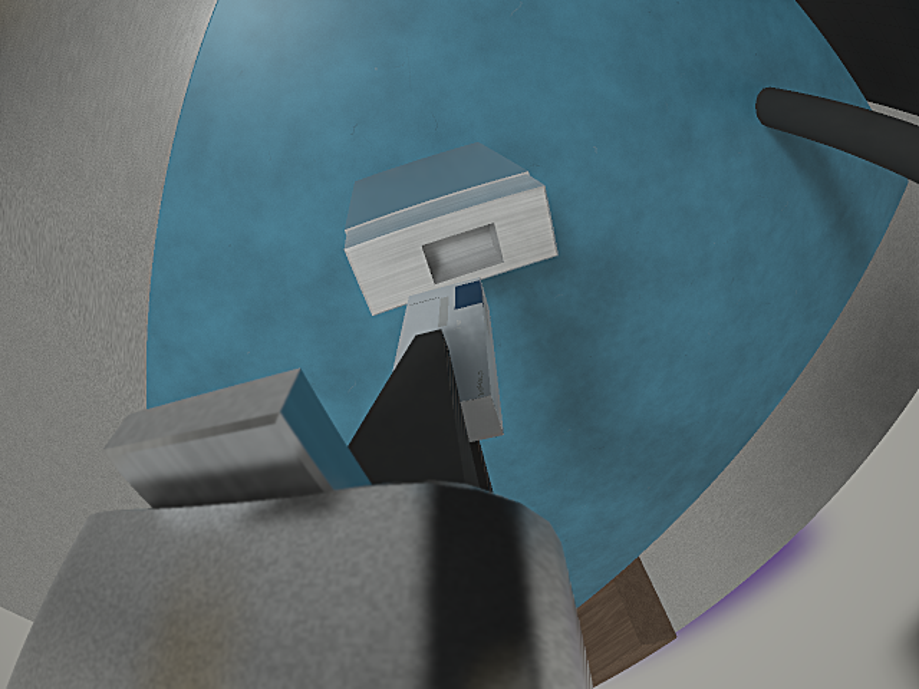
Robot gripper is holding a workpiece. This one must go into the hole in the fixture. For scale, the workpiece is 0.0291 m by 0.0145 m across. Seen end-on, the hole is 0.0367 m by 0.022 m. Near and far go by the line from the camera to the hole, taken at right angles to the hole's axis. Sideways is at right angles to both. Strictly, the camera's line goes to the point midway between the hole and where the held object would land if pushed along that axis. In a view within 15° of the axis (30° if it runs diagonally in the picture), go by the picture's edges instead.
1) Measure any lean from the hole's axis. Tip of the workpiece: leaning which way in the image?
Right
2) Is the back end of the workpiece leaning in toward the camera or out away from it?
toward
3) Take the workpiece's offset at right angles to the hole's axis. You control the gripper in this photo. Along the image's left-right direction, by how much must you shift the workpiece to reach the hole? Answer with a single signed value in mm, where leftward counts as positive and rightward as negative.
-14.1 mm
